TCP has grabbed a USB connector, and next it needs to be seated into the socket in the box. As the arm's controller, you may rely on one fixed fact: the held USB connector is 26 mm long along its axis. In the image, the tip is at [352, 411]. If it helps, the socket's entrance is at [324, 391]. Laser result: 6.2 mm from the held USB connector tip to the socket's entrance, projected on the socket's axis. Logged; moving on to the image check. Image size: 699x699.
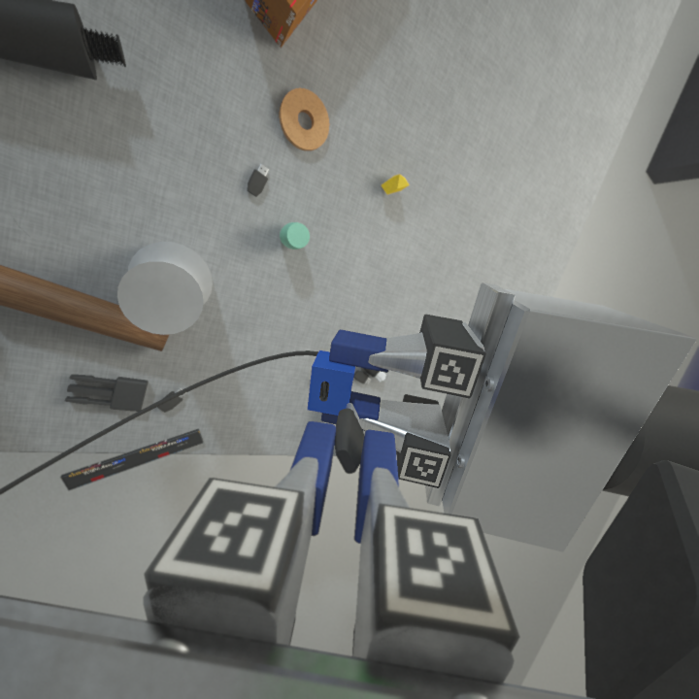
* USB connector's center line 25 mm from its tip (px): [346, 460]
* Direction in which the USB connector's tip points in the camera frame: [0.09, -0.37, 0.93]
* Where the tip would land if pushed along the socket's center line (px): [354, 402]
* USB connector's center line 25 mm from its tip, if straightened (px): [346, 460]
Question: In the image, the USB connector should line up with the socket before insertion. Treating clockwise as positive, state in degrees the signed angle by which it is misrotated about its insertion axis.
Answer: -32°
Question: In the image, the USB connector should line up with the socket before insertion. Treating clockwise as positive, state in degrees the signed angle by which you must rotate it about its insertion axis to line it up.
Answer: +32°
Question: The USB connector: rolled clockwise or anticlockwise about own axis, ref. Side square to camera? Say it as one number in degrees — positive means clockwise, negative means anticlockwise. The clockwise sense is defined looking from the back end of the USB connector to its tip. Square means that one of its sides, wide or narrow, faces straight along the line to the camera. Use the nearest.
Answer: -30
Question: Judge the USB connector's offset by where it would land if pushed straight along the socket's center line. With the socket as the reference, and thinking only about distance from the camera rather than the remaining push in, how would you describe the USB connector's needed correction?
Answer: Closer to the camera
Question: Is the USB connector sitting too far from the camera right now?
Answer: Yes
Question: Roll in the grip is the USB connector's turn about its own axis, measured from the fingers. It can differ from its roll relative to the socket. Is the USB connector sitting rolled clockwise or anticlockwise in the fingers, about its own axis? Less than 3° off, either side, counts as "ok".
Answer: Anticlockwise
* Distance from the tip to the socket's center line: 12.3 mm
